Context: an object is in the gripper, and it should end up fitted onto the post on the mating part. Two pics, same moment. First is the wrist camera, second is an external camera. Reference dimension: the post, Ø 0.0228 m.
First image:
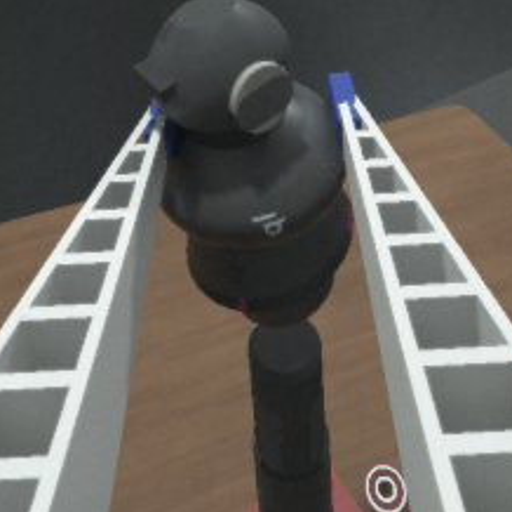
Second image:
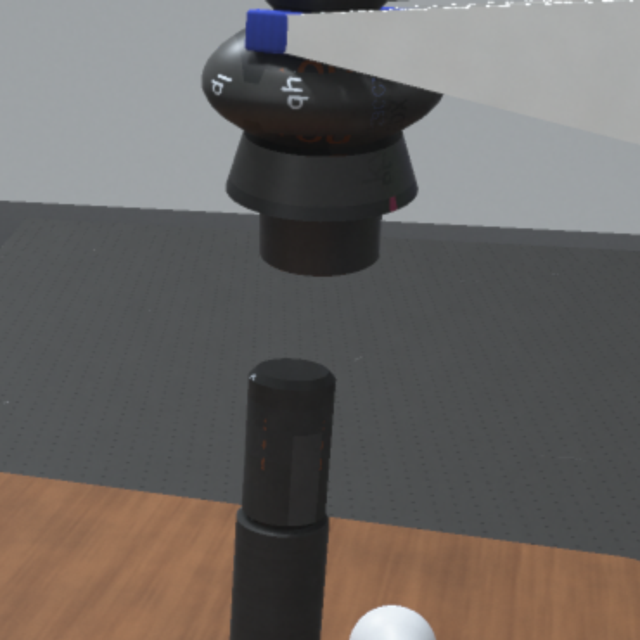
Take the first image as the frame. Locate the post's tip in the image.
(284, 341)

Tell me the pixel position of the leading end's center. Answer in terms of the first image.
(283, 274)

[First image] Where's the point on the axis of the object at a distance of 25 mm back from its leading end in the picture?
(262, 206)

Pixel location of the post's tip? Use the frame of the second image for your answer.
(292, 369)

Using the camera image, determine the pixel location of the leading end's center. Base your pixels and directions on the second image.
(319, 252)

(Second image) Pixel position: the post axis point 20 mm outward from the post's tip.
(297, 294)

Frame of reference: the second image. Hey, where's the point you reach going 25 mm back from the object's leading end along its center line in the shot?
(322, 156)

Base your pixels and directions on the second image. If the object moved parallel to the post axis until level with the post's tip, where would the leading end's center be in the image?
(311, 371)

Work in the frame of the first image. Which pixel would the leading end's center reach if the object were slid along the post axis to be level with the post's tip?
(288, 357)

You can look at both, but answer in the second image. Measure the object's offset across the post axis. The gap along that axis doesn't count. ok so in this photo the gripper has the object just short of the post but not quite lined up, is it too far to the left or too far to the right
too far to the right

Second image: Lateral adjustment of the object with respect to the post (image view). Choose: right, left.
Left

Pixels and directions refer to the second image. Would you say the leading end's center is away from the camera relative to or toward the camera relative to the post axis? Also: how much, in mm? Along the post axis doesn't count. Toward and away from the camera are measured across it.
1.0 mm toward

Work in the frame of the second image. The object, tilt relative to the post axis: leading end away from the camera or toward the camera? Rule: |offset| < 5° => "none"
Away

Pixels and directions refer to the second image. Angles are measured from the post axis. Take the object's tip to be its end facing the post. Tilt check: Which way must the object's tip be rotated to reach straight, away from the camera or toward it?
The tip must be rotated 10° toward the camera.

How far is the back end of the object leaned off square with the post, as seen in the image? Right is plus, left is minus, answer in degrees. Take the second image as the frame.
-2°

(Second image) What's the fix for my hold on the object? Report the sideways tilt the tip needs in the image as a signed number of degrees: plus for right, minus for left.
-2°

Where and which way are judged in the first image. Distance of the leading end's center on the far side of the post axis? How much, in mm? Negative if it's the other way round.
-4.8

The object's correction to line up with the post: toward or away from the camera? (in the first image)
Away

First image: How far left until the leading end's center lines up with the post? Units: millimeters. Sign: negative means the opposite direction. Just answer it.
1.0
